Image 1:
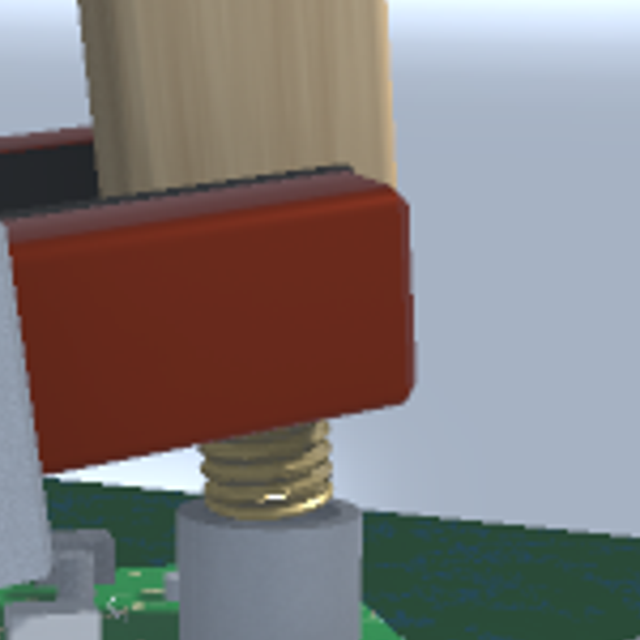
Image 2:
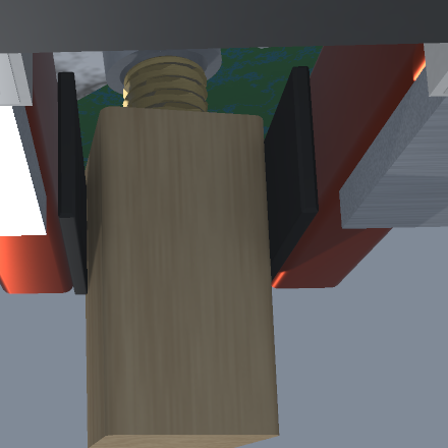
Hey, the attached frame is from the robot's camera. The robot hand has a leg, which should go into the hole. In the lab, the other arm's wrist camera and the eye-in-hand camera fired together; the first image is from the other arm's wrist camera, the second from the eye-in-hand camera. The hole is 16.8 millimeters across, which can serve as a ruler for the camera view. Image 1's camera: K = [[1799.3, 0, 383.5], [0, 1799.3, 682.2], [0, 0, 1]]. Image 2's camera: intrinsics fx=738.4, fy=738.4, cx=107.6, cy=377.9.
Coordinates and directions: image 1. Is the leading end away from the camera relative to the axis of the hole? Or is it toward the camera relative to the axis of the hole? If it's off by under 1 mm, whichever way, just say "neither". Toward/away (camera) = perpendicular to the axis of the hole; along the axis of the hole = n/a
neither
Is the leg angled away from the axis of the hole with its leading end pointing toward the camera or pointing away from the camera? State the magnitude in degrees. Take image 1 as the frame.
away, 8.6 degrees
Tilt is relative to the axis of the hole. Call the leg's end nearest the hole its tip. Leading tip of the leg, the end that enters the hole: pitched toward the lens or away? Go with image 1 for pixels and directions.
Away
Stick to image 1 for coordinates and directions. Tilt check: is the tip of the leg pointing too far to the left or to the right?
right
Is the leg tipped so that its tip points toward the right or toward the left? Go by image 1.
Its tip points toward the right.
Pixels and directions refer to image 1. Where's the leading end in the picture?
(269, 498)
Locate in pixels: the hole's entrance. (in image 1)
(270, 510)
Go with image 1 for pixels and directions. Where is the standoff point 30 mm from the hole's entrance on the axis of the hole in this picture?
(272, 252)
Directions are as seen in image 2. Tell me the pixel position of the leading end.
(164, 78)
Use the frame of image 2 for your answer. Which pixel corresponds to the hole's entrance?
(163, 71)
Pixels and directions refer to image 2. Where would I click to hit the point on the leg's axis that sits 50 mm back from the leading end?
(172, 336)
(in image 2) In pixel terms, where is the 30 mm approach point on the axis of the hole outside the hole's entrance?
(183, 227)
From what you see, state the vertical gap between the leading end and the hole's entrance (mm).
1.4 mm
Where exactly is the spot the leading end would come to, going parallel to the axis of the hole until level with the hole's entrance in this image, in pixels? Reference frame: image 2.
(163, 71)
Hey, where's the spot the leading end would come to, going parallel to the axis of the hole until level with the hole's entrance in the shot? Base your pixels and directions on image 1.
(269, 510)
